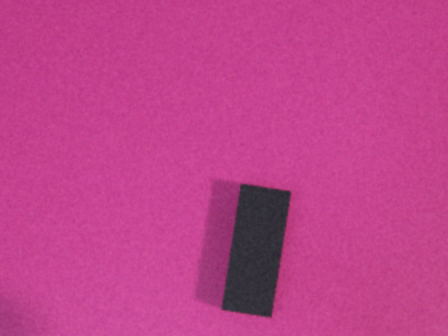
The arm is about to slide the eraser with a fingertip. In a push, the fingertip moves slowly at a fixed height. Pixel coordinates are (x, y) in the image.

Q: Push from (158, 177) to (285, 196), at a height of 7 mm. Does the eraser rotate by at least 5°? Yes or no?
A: Yes
